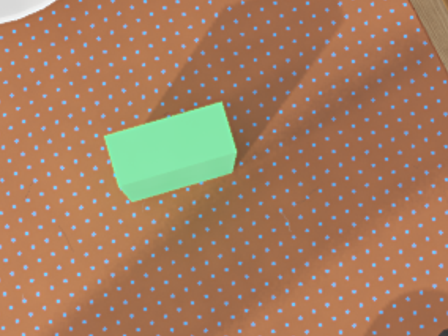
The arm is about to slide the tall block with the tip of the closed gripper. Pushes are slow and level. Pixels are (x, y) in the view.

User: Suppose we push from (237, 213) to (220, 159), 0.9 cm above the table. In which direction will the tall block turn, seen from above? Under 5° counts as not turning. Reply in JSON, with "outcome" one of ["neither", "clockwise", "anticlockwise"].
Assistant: {"outcome": "anticlockwise"}
